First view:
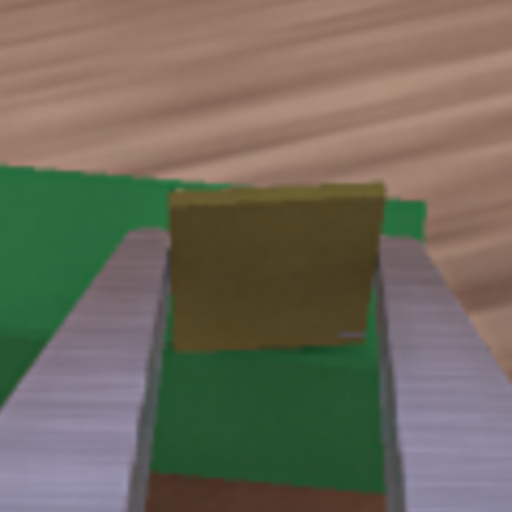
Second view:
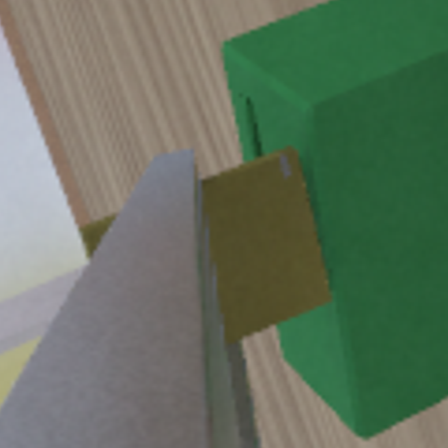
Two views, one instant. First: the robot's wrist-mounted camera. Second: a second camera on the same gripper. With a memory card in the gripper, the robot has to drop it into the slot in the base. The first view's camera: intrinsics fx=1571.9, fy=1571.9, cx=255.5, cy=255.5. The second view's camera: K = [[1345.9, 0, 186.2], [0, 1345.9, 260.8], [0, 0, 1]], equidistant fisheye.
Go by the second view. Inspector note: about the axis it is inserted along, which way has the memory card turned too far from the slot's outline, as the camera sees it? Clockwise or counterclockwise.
counterclockwise
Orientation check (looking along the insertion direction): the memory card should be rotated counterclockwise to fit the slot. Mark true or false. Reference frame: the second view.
False
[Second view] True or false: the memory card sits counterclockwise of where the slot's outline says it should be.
True.
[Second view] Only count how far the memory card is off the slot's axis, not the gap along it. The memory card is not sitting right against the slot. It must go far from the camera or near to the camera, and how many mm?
Far from the camera, by 14 mm.
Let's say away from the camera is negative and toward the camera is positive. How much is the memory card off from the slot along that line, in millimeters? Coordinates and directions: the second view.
+14 mm
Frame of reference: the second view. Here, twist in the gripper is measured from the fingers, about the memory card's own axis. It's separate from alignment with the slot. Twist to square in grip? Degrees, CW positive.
+5.8°
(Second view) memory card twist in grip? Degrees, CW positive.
-5.8°
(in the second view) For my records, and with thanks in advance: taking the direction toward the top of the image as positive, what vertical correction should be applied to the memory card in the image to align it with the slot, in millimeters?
+10 mm
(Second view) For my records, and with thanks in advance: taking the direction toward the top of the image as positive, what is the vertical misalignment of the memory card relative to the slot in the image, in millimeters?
-10 mm
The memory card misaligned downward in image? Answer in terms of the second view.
Yes
